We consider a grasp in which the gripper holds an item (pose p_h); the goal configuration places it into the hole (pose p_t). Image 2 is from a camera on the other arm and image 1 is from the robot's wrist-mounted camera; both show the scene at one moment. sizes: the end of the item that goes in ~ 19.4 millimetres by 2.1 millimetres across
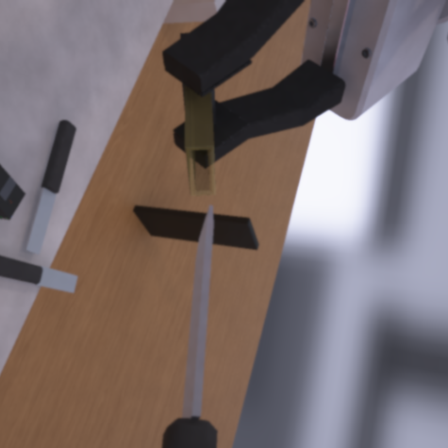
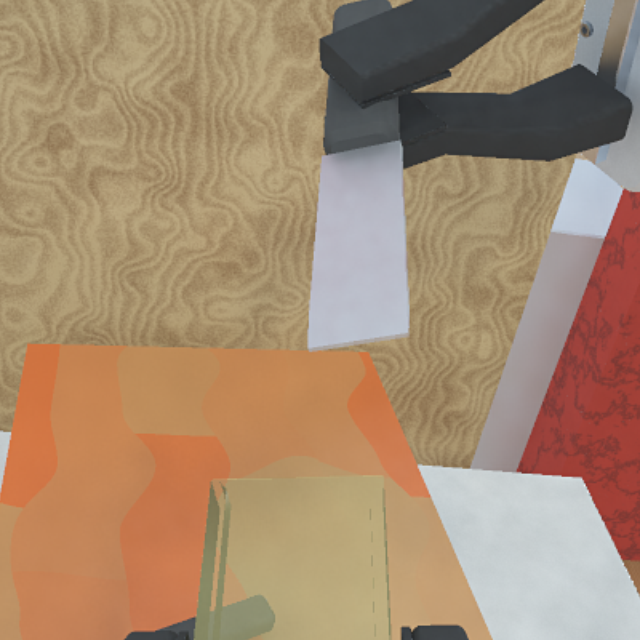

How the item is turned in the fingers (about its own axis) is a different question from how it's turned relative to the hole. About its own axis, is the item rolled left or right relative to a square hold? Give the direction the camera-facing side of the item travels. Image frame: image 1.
Right
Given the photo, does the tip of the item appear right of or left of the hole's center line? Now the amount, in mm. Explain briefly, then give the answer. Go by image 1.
Tip at (205, 223), hole at (201, 173)
Gap along the axis ≈ 29.3 mm
Pushed straight in, it lands at (203, 153)
Its miss has a component of 2.6 px right
Scale that way ≈ 2.78 px/mm
Offset = 2.6 / 2.78 = 0.9 mm
Final answer: Right, 0.9 mm
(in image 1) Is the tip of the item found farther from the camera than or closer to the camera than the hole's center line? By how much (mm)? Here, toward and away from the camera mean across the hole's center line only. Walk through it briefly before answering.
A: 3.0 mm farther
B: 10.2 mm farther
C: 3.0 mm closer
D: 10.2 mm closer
Image 1: tip at (205, 223), hole at (201, 173)
Image 2: tip at (358, 342), hole at (299, 490)
Let g be the gap along the axis, d the offset away from image 1's camera, and s the offset to the right in image 1
s ≈ 0.9 mm
In image 1 it looks 15.7 mm out along the axis: 0.76 g + 0.65 d = 15.7
In image 2 it looks 10.0 mm across the axis (right is positive): -0.99 d - 0.11 s = 10.0
Solving: g = 29.4 mm, d = -10.2 mm
Final answer: D
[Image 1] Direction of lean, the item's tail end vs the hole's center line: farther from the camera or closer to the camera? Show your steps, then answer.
If it were straight, the item would be seen about 56° from end-on
It's seen about 54° from end-on
Its tail end leans 56 - 54 = 2° closer to the camera, so its tip points farther from the camera
Final answer: Closer
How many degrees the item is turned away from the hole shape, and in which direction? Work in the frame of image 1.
13° clockwise
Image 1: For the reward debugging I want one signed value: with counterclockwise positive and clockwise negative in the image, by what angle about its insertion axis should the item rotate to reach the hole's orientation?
13°
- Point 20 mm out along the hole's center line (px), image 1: (202, 217)
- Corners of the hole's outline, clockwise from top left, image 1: (191, 151), (207, 151), (210, 192), (195, 192)
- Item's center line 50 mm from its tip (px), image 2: (361, 182)
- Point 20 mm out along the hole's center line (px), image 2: (302, 389)
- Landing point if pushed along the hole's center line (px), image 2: (361, 486)
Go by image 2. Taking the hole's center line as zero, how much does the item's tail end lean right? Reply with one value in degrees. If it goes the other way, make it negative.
2
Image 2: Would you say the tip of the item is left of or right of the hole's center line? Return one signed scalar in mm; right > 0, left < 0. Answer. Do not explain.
10.1
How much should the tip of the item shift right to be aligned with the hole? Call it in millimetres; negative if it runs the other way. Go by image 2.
-10.1
